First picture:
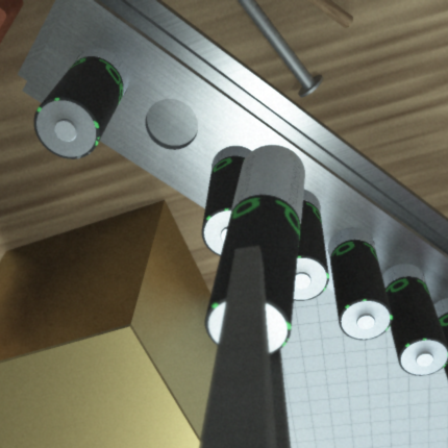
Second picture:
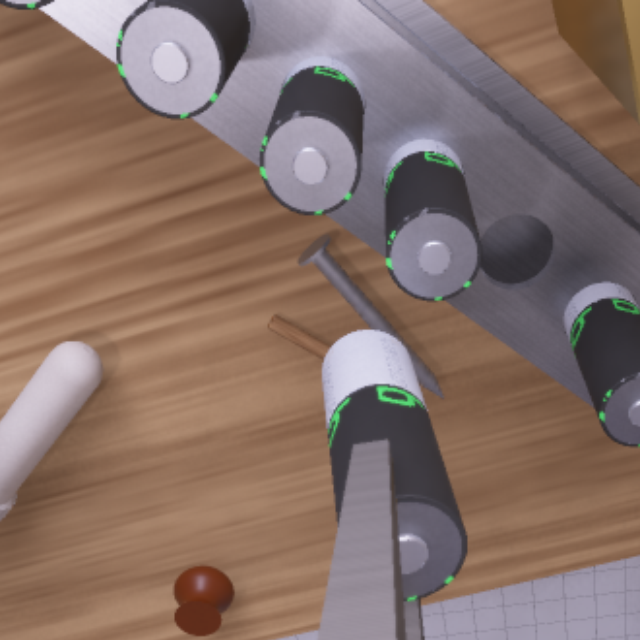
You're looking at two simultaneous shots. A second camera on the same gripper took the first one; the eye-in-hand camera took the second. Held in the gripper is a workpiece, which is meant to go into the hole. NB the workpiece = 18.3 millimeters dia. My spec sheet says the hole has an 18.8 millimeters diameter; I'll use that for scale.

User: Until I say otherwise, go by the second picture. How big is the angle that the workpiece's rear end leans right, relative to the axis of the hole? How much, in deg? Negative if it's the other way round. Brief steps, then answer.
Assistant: Tip at [367, 372]
50 mm back along its center line: [393, 498]
If it were straight, that would be at [364, 519]
The difference has a component of 32.6 px right
At about 6.34 px/mm, that's 32.6 / 6.34 = 5.1 mm
Its rear end leans asin(5.1 / 50) = 6° that way, so its tip points left
=> +6
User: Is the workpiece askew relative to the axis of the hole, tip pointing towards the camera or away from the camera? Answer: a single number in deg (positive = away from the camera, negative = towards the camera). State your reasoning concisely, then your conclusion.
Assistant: Tip at [367, 372]
50 mm back along its center line: [393, 498]
If it were straight, that would be at [364, 519]
The difference has a component of 15.6 px towards the camera
At about 5.23 px/mm, that's 15.6 / 5.23 = 3.0 mm
Its rear end leans asin(3.0 / 50) = 3° that way, so its tip points away from the camera
=> +3
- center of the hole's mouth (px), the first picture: [171, 124]
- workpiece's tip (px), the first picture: [273, 172]
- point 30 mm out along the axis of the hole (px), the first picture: [160, 160]
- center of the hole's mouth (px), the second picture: [516, 252]
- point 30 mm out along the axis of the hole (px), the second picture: [533, 303]
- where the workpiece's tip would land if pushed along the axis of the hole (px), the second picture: [368, 275]
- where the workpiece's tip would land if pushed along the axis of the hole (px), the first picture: [272, 109]
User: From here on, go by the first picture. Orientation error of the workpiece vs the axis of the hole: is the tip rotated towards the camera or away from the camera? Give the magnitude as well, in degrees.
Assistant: 5 degrees towards
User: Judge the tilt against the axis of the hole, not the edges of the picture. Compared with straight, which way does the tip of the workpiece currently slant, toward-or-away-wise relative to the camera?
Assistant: Toward the camera
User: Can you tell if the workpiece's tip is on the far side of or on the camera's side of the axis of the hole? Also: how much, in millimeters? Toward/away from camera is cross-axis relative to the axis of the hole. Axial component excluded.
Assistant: 12.0 mm to the camera's side
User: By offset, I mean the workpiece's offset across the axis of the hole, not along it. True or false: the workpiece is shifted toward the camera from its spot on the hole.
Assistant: True
